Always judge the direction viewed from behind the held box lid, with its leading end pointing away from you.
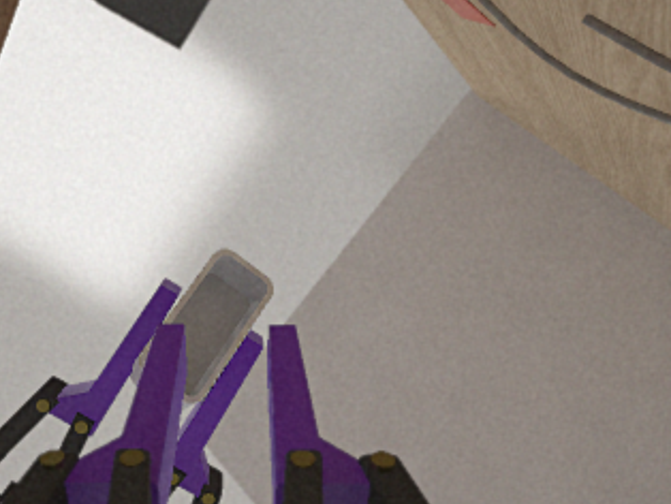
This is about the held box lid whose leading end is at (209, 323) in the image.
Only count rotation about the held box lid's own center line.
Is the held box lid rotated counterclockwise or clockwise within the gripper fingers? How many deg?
counterclockwise, 5 deg

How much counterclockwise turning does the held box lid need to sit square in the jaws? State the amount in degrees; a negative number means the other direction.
-5
